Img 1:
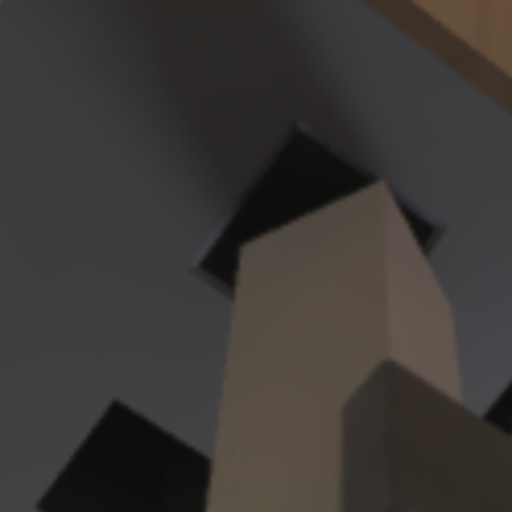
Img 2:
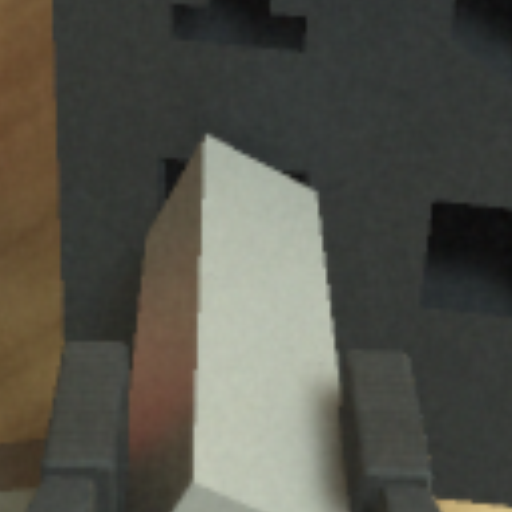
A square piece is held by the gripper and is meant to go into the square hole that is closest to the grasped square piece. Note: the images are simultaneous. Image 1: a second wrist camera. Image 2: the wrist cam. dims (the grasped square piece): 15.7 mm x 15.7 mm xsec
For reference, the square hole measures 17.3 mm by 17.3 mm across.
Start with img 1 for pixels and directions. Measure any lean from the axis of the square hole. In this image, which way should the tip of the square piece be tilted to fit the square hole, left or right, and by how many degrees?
Left, 5 degrees
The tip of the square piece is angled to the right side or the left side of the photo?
It is angled to the right side.
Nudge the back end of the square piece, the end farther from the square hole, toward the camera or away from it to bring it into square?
Toward the camera
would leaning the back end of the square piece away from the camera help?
no
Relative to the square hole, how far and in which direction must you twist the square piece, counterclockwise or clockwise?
Twist it 26° counterclockwise.
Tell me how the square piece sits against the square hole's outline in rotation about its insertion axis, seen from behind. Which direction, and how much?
Clockwise, 26 degrees
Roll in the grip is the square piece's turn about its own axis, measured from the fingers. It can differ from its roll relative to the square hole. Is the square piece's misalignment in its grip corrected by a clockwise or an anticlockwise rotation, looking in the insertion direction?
Anticlockwise
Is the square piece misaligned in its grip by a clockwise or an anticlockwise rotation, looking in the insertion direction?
Clockwise
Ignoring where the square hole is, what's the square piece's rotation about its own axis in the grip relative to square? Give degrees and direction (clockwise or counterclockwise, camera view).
26° clockwise
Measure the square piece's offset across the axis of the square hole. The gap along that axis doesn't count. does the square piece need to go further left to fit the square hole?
yes
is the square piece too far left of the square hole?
no
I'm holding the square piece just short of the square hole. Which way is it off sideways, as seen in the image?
Right.
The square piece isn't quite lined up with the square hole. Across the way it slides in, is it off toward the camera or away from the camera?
away
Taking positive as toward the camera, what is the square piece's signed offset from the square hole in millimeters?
-2.9 mm
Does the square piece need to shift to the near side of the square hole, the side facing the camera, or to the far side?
near
